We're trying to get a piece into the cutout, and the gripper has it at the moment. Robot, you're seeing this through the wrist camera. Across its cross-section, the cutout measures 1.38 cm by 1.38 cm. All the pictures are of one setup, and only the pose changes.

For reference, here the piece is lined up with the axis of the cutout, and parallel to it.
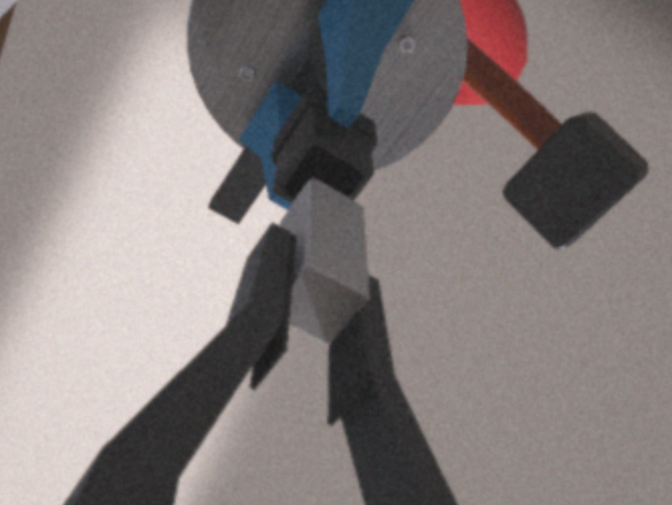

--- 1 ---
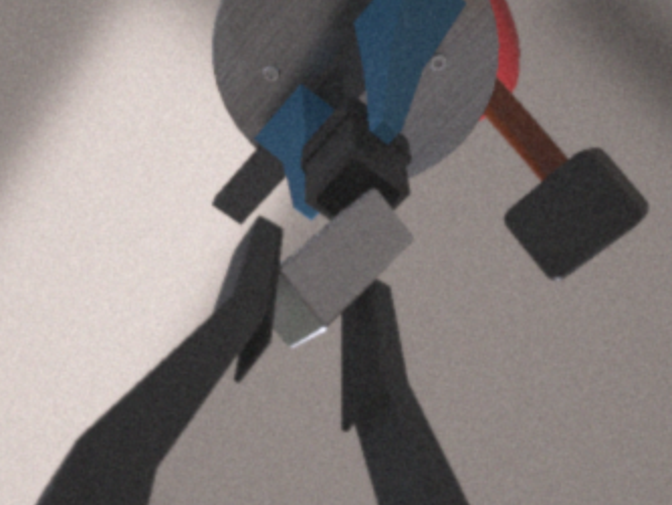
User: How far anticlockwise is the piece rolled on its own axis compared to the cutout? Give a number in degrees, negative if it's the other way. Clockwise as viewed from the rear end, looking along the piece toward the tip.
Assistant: -2

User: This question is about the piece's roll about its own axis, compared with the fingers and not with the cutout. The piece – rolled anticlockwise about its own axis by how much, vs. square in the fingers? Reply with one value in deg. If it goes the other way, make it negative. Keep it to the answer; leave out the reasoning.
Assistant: -3

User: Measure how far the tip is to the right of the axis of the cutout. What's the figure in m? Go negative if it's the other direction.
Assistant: 0.004

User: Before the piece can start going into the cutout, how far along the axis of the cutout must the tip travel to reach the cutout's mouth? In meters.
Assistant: 0.013 m

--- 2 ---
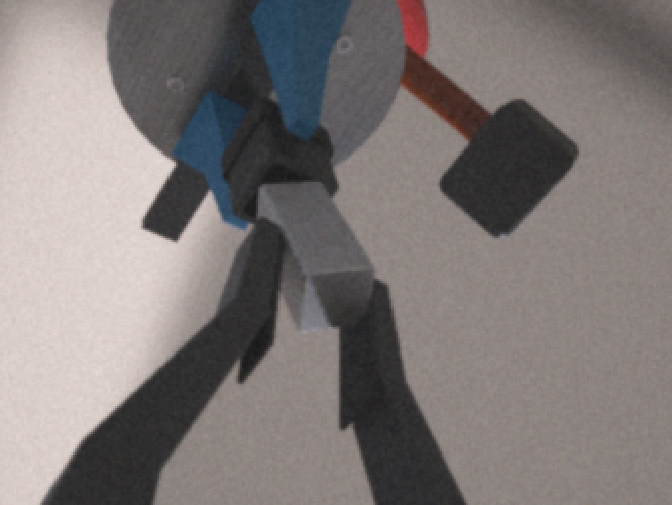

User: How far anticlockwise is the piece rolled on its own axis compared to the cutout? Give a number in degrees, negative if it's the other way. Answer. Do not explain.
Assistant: 26

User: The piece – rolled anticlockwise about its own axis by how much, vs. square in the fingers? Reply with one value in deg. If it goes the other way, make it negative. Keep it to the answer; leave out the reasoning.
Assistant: 28

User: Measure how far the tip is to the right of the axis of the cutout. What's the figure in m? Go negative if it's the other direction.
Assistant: 0.000

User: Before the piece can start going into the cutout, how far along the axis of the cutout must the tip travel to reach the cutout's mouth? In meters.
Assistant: 0.004 m

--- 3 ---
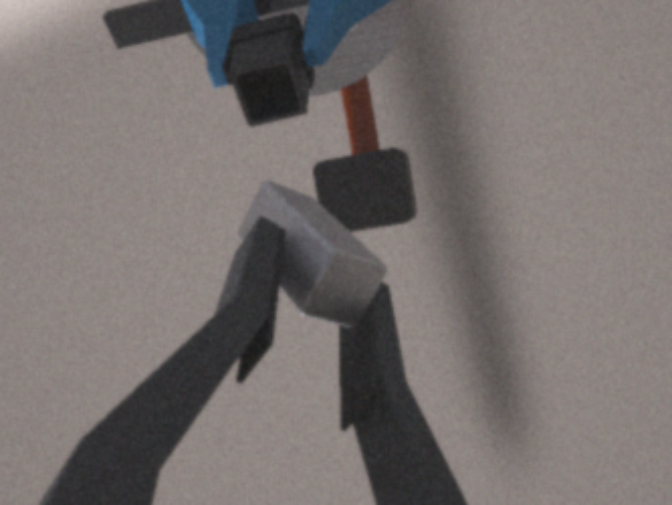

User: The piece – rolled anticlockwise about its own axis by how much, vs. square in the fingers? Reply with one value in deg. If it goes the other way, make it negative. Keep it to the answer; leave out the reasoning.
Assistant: 5

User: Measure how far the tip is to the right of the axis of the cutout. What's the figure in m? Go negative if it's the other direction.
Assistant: 0.004

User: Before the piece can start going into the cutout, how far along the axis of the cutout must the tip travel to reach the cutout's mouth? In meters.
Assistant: 0.057 m

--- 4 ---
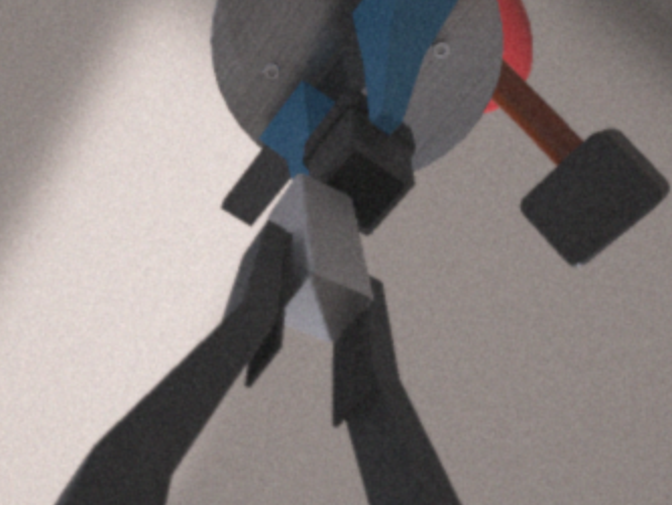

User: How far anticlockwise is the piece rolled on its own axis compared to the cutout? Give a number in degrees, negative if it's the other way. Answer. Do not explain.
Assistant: 3

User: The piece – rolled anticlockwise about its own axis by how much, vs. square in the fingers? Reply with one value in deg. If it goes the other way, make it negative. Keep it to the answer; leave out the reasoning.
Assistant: 0

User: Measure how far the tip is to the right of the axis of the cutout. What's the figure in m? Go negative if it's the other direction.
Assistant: -0.011

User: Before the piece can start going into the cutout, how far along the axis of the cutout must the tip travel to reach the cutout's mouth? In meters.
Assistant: 0.006 m

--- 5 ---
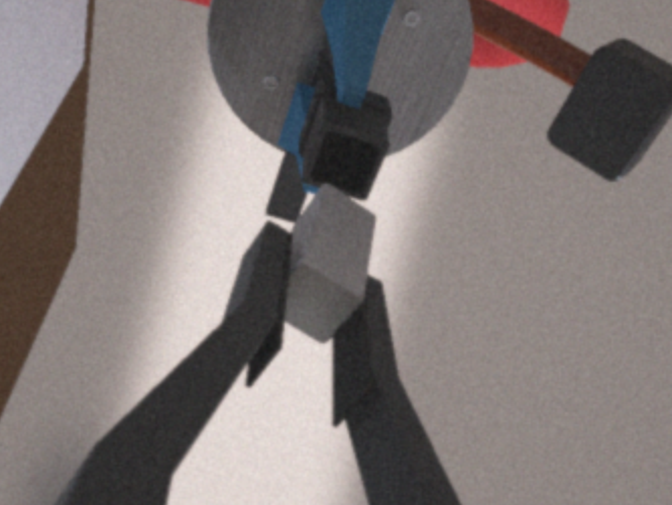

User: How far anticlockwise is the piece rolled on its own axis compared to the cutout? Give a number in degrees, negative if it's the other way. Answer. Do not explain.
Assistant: -14

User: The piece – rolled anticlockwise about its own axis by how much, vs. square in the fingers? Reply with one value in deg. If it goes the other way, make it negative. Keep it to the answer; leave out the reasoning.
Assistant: 0

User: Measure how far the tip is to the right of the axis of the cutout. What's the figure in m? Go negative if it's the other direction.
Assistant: -0.002

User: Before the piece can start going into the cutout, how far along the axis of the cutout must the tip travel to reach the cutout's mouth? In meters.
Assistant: 0.028 m

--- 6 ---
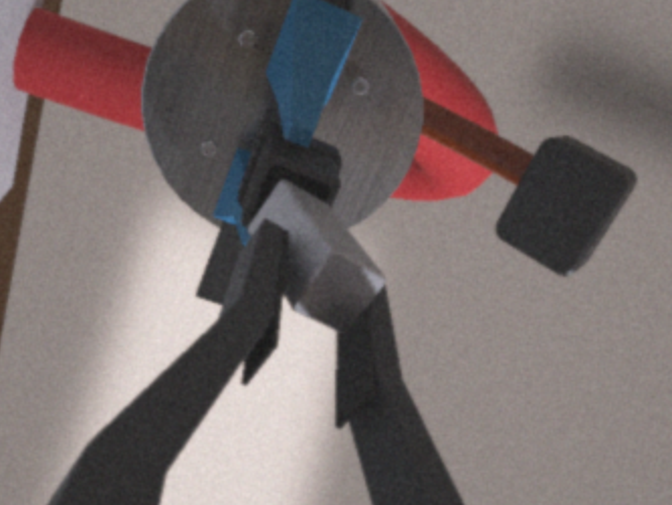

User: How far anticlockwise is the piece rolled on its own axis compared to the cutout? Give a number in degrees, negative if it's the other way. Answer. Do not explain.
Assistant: -14

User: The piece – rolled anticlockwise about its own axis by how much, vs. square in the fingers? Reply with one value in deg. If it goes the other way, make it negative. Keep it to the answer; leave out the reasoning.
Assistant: -4

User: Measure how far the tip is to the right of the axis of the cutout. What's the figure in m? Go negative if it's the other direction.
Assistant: -0.001

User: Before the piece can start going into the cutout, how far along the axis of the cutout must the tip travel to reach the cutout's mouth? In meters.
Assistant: 0.005 m

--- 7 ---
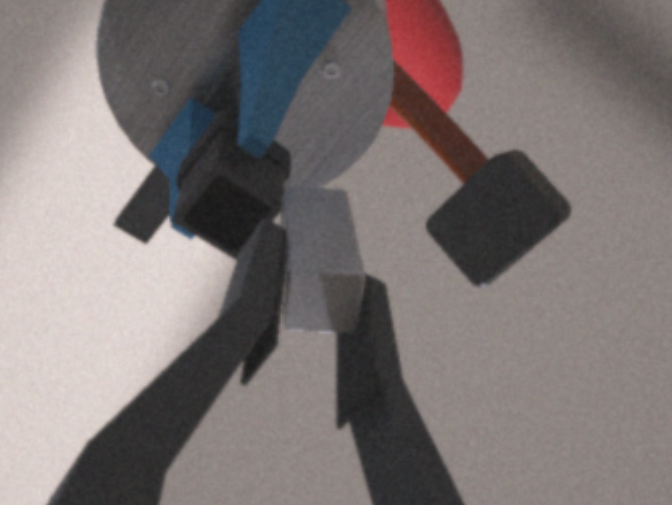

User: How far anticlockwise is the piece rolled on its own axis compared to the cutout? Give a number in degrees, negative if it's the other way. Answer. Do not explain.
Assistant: 32

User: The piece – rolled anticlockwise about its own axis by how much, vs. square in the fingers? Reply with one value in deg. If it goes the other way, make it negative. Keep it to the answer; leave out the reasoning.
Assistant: 27

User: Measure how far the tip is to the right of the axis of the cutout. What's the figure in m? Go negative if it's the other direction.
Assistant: 0.018

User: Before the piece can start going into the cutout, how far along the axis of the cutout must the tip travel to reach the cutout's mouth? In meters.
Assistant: 0.001 m
